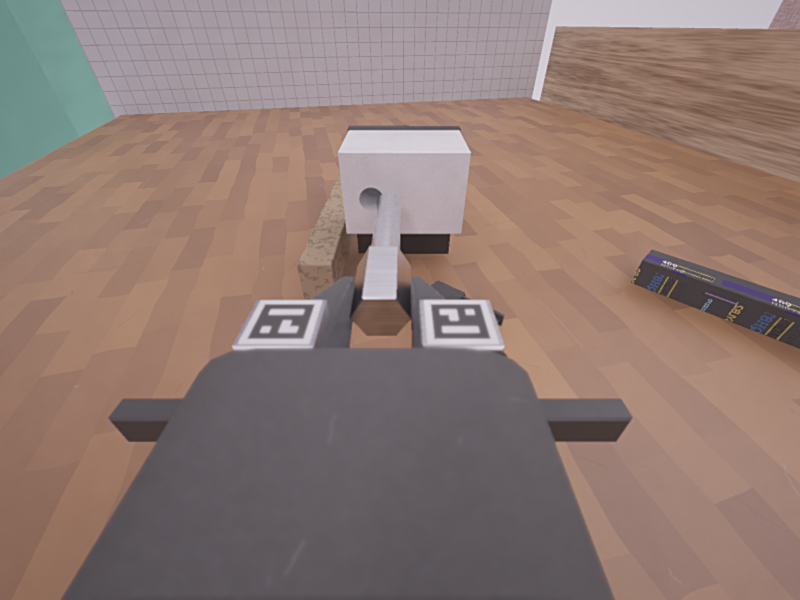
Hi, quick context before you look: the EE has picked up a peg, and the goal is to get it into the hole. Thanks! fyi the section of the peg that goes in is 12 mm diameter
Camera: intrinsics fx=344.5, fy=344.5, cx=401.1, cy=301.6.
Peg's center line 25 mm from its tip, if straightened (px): [387, 226]
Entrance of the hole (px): [371, 199]
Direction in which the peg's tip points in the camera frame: [0.01, -0.67, 0.74]
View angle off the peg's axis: 27°
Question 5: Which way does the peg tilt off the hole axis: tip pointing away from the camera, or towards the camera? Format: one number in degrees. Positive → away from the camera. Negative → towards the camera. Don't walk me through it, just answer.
-3
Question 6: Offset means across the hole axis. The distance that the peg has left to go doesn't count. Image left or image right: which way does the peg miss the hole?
Image right
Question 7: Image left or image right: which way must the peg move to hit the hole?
Image left
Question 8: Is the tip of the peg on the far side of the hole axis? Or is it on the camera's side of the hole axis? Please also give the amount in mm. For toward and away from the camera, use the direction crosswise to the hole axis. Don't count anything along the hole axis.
2 mm to the camera's side
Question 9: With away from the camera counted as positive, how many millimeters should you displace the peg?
2 mm
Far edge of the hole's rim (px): [370, 211]
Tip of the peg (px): [388, 204]
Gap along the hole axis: 6 mm
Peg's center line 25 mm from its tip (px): [387, 229]
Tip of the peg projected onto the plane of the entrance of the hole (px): [389, 199]
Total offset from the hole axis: 9 mm
